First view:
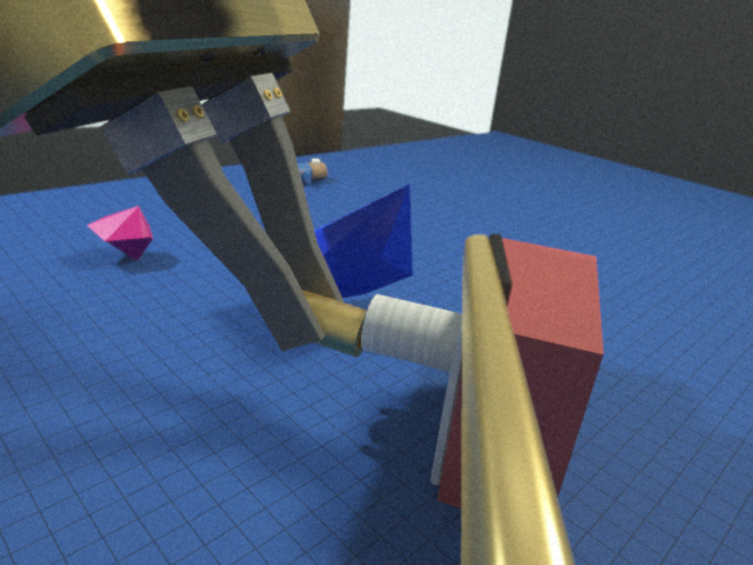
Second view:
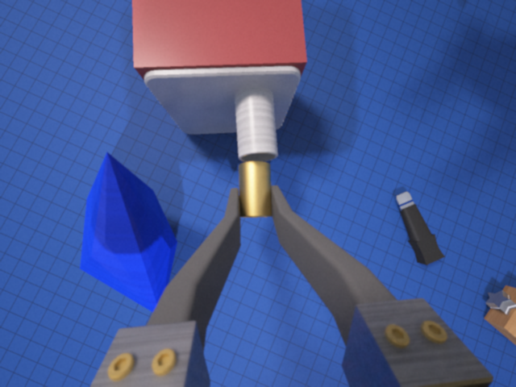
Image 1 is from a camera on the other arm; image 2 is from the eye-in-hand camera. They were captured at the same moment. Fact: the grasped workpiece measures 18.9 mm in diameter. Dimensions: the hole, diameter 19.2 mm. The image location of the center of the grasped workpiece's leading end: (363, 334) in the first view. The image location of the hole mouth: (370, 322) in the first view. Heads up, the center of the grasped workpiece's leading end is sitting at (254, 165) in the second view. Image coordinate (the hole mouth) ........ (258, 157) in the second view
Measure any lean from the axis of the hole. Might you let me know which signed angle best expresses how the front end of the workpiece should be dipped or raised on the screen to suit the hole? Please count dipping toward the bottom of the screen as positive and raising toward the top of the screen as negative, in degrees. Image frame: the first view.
-4°
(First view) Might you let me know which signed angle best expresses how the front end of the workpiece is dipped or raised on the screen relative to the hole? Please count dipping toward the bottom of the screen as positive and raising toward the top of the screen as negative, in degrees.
+4°
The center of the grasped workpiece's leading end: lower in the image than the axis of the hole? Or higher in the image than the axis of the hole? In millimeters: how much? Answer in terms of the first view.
lower, 5.2 mm
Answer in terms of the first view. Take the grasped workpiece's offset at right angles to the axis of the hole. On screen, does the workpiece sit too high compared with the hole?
No
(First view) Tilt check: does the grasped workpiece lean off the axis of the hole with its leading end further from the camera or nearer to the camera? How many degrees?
nearer, 1°
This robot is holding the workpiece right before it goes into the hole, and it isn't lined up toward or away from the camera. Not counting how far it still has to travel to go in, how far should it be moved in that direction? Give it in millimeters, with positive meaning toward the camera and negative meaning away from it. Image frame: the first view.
+5.6 mm
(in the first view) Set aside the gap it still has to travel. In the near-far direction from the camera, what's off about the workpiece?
It's too far from the camera.
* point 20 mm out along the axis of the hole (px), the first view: (322, 310)
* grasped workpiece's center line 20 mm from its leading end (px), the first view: (318, 319)
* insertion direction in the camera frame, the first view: [0.95, 0.21, -0.23]
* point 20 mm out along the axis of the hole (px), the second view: (260, 193)
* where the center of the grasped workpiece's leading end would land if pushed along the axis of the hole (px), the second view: (254, 161)
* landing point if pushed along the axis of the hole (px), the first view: (370, 336)
